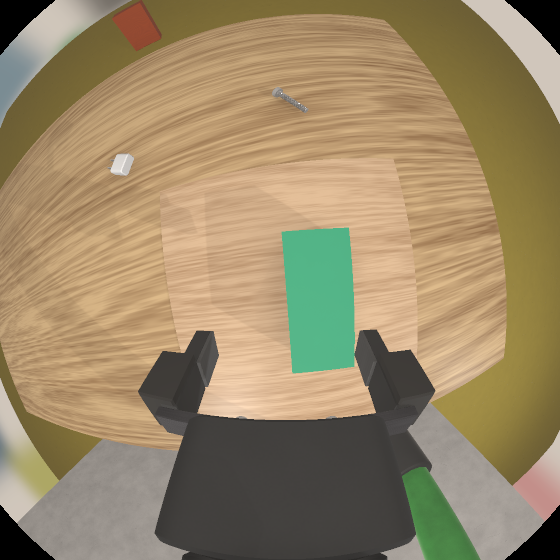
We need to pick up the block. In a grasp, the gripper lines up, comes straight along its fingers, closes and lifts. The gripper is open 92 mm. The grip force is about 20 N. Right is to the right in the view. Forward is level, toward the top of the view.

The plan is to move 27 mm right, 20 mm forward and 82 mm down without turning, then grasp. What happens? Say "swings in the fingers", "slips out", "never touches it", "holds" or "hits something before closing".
holds
